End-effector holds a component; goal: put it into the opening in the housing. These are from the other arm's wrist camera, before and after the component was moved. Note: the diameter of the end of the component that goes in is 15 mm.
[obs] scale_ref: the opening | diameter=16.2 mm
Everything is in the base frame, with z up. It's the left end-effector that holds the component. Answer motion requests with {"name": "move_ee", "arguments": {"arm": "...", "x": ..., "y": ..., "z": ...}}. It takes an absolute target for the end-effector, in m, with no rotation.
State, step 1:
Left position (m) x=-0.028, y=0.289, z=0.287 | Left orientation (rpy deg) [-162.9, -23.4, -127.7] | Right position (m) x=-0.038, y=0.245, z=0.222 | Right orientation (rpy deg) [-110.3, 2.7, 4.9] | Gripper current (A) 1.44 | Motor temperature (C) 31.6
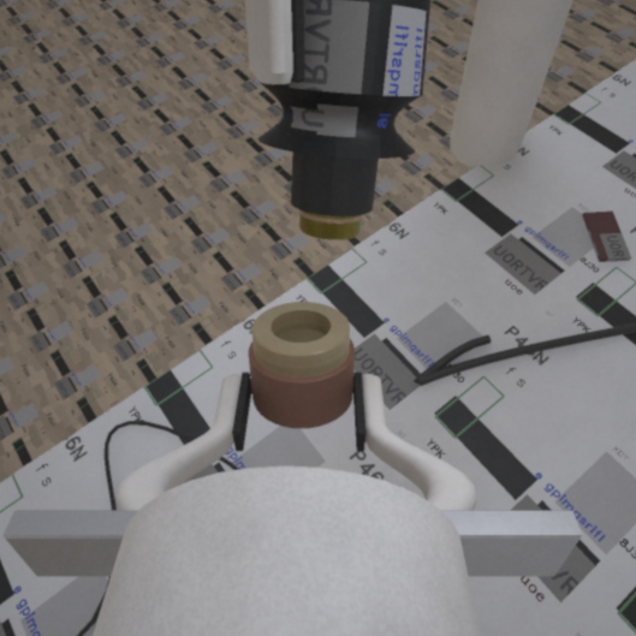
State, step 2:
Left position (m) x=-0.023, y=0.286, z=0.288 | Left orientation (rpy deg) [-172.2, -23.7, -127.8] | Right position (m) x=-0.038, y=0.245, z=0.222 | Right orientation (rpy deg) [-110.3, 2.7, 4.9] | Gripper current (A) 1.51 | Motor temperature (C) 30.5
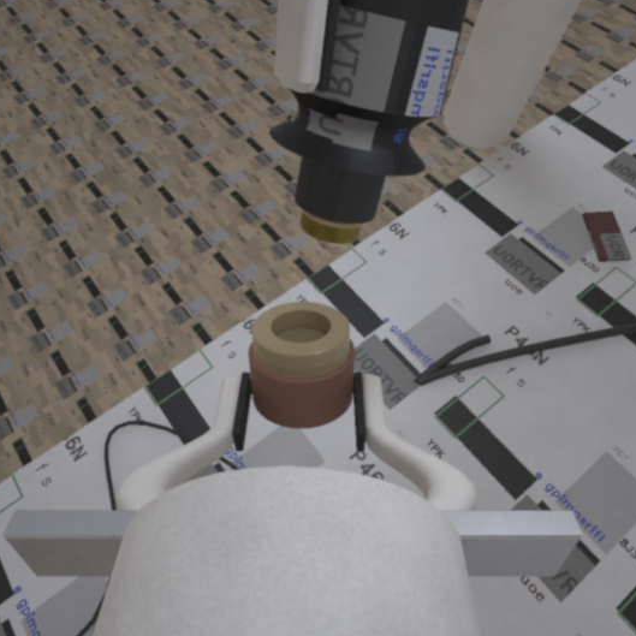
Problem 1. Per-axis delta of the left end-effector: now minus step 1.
x=0.005, y=-0.003, z=0.001
